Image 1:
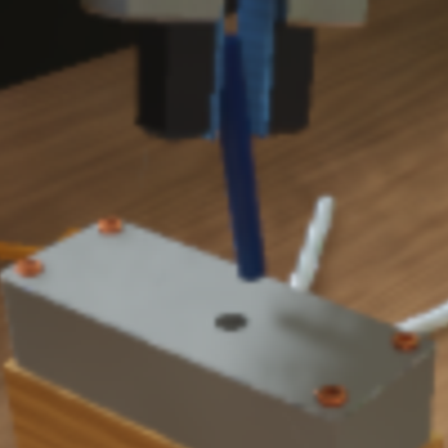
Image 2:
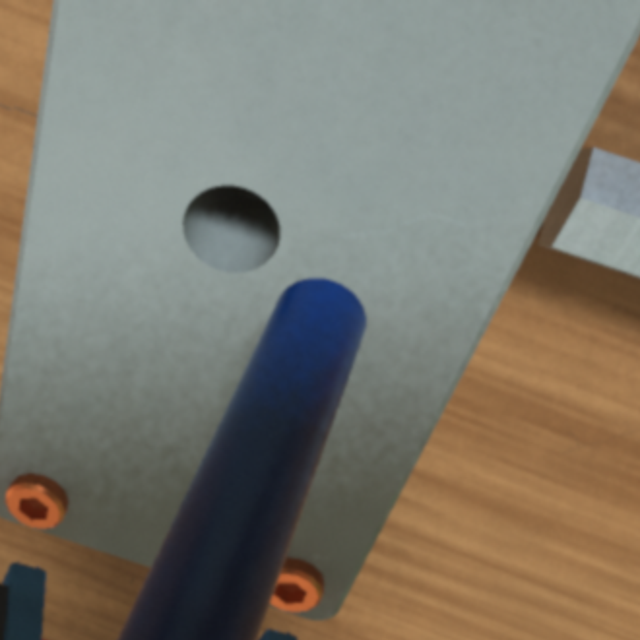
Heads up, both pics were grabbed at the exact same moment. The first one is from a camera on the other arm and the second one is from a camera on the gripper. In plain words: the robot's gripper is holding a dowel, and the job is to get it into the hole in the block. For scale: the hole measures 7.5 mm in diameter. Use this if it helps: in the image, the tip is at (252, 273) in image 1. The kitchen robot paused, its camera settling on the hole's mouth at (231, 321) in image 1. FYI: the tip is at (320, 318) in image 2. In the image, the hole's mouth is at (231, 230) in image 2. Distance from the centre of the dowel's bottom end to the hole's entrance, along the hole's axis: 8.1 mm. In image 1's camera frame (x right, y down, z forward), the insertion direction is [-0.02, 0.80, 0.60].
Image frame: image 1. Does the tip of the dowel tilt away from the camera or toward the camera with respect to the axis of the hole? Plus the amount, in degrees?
Away, 3°
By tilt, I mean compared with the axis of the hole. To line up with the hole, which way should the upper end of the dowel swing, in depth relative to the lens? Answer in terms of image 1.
Away from the lens
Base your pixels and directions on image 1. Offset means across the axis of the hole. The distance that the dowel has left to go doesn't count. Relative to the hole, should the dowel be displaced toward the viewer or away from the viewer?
Toward the viewer
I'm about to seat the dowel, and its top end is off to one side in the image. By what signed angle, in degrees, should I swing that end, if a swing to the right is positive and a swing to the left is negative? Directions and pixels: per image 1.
4°
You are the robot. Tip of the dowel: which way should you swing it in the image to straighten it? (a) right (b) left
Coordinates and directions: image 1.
b
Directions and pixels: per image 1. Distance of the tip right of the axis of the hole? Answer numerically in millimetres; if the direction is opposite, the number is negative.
5
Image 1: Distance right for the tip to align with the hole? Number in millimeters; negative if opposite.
-5
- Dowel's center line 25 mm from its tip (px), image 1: (239, 168)
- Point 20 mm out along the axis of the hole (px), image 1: (227, 238)
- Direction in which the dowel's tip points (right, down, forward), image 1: [0.04, 0.76, 0.65]
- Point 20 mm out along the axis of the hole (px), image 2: (170, 392)
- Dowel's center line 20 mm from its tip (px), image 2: (244, 502)
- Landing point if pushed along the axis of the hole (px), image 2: (334, 257)
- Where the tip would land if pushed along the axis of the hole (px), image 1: (253, 306)
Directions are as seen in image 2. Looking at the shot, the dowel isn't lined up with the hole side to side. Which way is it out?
Right
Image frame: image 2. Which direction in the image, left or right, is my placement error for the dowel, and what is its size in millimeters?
Right, 8 mm
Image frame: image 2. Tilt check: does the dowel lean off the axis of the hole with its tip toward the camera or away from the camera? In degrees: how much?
Away, 1°
